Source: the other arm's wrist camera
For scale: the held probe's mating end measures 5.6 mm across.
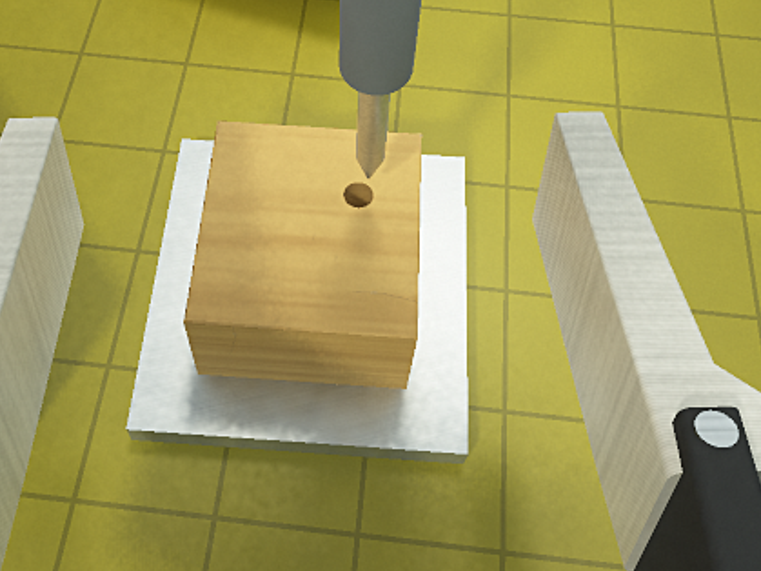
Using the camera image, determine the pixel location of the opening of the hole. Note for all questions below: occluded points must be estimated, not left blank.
(358, 195)

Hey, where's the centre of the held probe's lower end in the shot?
(368, 177)

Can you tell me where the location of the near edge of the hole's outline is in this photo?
(357, 207)

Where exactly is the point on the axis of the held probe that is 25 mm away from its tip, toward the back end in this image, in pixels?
(373, 106)

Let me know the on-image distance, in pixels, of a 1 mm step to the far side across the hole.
4.1

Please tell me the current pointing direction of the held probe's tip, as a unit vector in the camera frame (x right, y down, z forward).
[0.00, 0.50, 0.87]

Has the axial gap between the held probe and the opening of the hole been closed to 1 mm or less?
No

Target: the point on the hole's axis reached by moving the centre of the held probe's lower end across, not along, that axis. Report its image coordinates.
(359, 174)

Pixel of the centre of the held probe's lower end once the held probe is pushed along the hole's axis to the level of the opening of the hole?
(367, 197)

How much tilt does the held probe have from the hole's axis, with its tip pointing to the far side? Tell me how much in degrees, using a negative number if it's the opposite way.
3

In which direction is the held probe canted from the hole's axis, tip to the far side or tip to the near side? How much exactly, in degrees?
3° to the far side

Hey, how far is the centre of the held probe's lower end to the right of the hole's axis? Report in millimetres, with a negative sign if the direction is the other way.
2
